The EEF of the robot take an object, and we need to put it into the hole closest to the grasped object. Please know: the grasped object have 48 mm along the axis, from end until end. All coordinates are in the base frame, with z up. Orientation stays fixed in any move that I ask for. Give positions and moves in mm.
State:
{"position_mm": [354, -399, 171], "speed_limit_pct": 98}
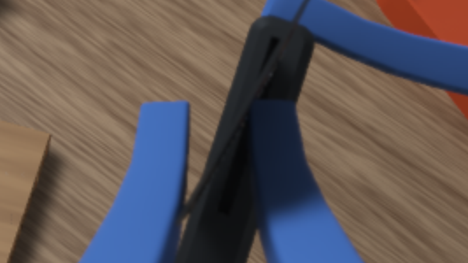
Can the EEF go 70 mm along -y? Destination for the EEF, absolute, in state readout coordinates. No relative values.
[354, -469, 171]

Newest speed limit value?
98%
